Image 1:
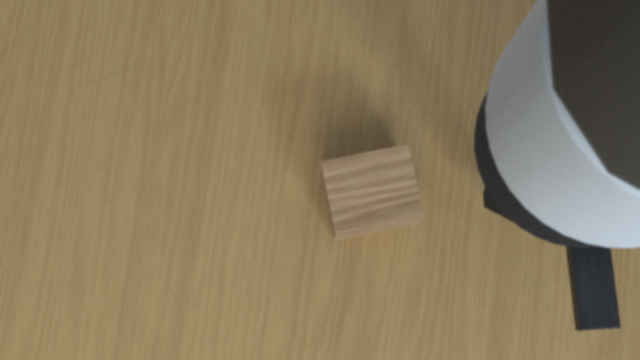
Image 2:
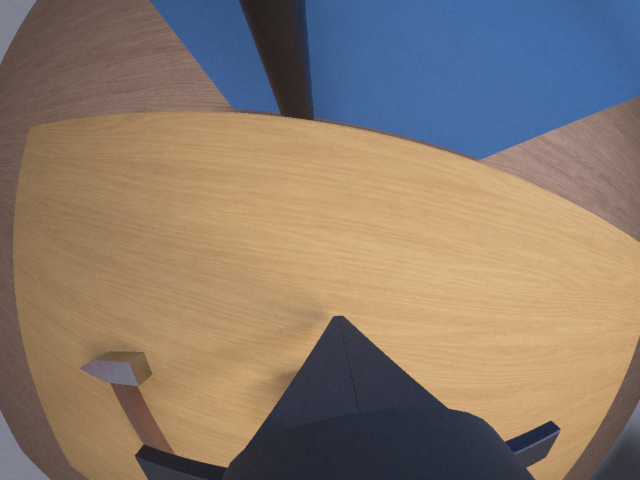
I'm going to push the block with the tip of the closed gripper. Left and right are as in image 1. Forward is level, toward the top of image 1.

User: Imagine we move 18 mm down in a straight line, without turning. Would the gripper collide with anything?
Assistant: Yes.
